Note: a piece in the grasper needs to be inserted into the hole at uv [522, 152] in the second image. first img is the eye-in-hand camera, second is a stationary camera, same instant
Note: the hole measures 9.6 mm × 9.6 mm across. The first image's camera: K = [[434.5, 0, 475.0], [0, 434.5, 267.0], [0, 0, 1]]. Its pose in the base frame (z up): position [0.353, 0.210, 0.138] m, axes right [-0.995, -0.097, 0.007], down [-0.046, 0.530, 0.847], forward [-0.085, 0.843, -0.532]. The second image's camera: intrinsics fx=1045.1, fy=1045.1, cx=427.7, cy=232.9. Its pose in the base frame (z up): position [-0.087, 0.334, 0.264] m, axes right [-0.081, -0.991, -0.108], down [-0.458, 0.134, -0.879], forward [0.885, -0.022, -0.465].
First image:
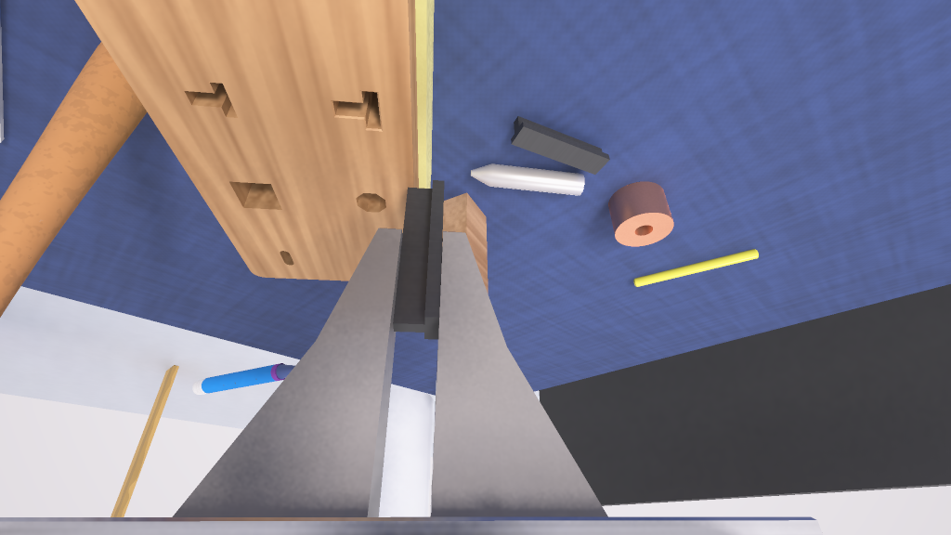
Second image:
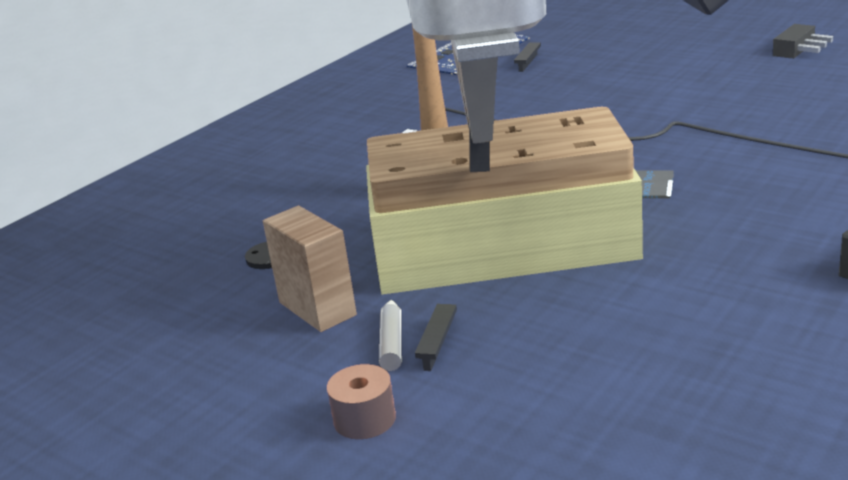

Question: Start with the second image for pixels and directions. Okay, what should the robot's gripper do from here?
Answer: Swing the piece's tail end 5° left, pivoting on its leading end. Move the piece 21 mm right and 17 mm away from the camera. Then slide it straight in.
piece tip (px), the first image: (425, 193)
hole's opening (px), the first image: (356, 110)
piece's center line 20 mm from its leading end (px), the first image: (421, 252)
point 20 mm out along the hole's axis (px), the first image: (342, 179)
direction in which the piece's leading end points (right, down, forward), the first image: [-0.02, -0.80, 0.60]
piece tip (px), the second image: (478, 168)
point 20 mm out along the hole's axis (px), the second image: (519, 114)
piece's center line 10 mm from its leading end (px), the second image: (478, 148)
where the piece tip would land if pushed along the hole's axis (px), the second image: (478, 171)
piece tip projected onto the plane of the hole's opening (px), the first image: (426, 187)
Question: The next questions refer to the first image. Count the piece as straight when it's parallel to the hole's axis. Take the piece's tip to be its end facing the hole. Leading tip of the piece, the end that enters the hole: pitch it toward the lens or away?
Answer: Toward the lens
